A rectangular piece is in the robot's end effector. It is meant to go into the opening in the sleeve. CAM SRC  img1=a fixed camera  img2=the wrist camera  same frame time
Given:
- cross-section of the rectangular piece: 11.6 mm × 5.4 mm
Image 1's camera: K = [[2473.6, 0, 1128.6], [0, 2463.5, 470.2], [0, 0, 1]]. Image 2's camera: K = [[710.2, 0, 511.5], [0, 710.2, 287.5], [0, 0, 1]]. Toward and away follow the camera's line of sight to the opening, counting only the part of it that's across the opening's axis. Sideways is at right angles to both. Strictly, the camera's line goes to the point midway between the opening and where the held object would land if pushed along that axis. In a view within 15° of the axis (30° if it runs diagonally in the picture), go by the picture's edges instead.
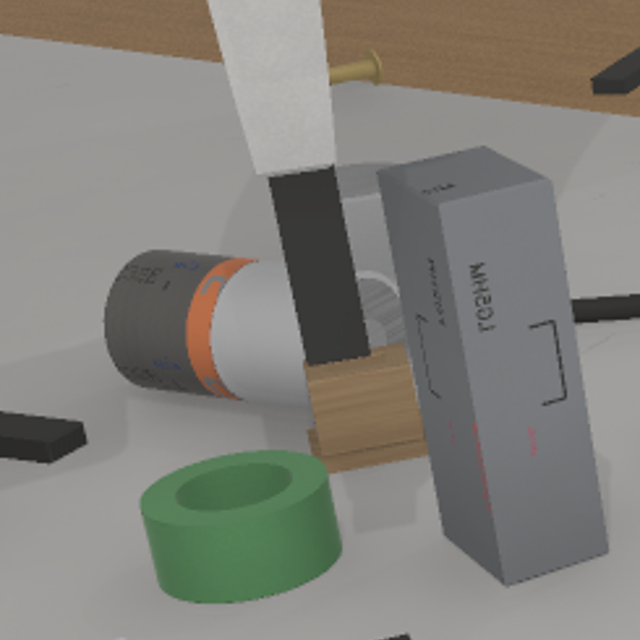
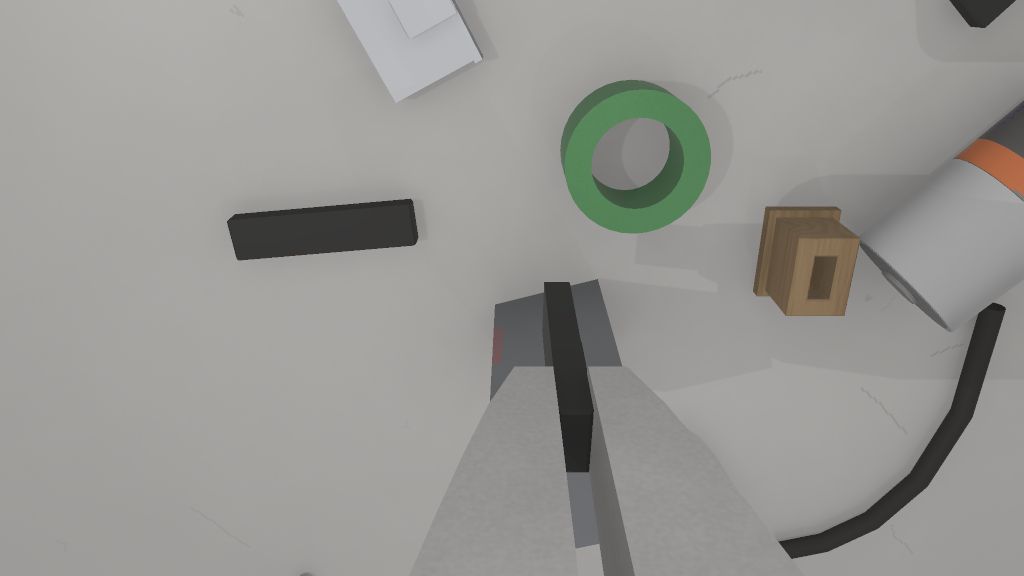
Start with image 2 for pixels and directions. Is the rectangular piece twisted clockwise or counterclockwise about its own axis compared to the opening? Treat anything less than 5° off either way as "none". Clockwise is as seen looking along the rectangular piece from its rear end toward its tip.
none
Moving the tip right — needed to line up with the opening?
yes
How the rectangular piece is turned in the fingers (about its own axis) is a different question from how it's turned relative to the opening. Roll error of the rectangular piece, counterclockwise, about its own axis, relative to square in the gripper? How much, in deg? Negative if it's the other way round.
-1
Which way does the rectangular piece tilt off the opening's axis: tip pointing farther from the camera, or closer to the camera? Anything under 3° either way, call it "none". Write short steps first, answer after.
If it were straight, the rectangular piece would be seen about 25° from end-on
It's seen about 25° from end-on
Its rear end leans 25 - 25 = 0°
Answer: none
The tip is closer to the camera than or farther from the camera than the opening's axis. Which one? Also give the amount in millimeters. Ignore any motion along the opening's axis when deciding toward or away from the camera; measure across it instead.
closer, 42.1 mm
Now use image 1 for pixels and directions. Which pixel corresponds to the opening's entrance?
[355, 362]
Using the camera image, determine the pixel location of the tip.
[338, 357]
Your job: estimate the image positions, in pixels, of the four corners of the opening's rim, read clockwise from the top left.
[326, 362], [382, 352], [385, 361], [328, 371]
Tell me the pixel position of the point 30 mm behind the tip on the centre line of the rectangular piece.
[308, 206]
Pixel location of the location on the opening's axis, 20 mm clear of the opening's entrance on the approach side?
[339, 275]
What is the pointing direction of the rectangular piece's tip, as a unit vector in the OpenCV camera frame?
[0.06, 0.91, 0.41]
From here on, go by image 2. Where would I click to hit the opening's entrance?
[823, 278]
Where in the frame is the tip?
[555, 305]
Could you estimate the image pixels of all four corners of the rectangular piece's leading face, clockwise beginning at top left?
[546, 283], [566, 283], [564, 327], [544, 326]
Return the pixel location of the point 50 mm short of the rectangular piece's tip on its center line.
[574, 443]
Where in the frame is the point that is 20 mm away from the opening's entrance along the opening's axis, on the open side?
[858, 312]
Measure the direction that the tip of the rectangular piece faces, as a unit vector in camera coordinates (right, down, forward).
[0.00, -0.40, 0.92]
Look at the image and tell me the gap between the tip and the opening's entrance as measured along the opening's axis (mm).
26.6 mm
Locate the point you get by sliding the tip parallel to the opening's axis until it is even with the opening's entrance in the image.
[549, 260]
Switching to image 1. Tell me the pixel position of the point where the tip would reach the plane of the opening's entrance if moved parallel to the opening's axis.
[364, 485]
